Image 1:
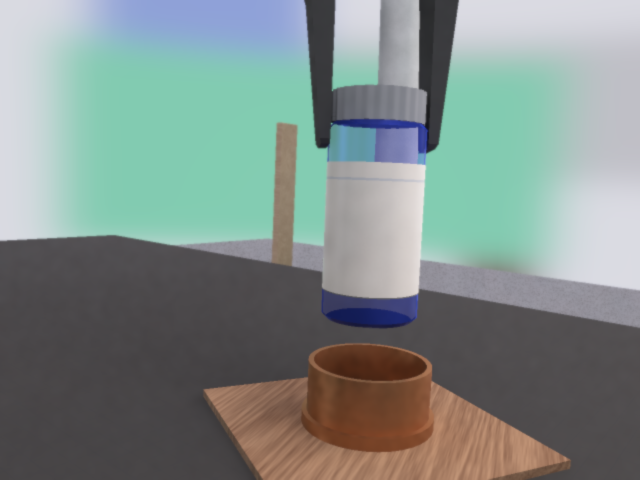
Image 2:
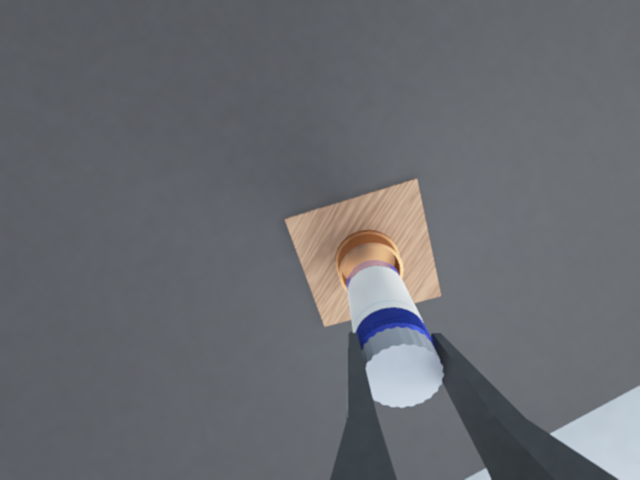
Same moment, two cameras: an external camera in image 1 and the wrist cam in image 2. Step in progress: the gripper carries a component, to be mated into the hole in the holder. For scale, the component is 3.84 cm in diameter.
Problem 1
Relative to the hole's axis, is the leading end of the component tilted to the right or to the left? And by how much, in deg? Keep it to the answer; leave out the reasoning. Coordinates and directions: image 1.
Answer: 0°

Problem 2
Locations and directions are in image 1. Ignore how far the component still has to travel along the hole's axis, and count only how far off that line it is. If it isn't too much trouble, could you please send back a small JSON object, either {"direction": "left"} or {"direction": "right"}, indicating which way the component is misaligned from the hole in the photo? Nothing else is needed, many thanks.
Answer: {"direction": "left"}

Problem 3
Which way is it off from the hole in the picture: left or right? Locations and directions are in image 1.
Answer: Left
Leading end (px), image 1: (368, 317)
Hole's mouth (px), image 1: (369, 361)
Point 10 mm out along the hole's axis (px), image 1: (371, 337)
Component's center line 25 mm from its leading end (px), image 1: (371, 255)
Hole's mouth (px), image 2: (371, 272)
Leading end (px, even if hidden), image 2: (373, 283)
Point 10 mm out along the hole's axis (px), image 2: (373, 278)
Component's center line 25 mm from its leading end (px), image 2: (378, 301)
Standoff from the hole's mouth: 18 mm
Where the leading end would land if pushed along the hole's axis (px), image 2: (369, 272)
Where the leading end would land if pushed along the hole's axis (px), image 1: (366, 360)
